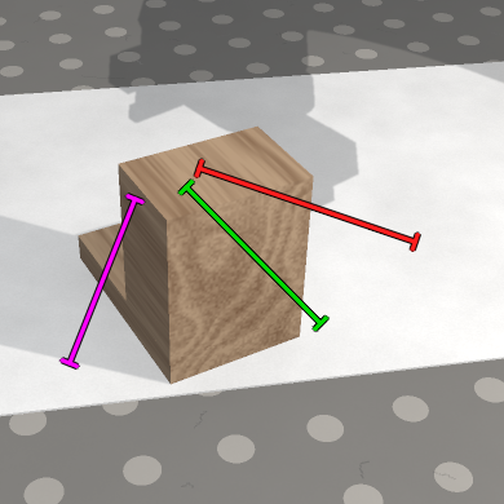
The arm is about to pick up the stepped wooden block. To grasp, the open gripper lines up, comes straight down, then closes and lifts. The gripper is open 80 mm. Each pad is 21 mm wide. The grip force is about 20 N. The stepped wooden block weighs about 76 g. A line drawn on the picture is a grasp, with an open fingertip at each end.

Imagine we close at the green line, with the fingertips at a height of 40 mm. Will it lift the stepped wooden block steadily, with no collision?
Yes.
